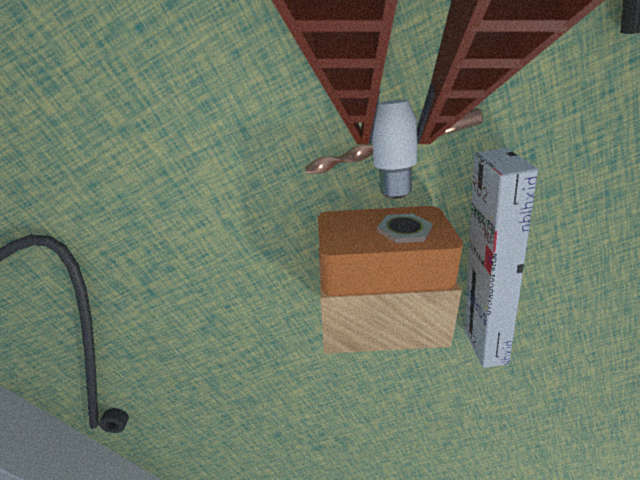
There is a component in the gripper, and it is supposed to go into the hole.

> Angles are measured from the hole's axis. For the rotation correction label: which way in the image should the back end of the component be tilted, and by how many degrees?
Right, 5°
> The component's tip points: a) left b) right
b
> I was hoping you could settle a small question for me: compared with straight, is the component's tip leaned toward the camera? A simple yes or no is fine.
Yes
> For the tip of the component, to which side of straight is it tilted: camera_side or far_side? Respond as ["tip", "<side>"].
["tip", "camera_side"]
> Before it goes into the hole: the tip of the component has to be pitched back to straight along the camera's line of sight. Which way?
Away from the lens
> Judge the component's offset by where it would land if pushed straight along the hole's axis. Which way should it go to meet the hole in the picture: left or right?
Right
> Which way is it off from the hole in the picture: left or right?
Left
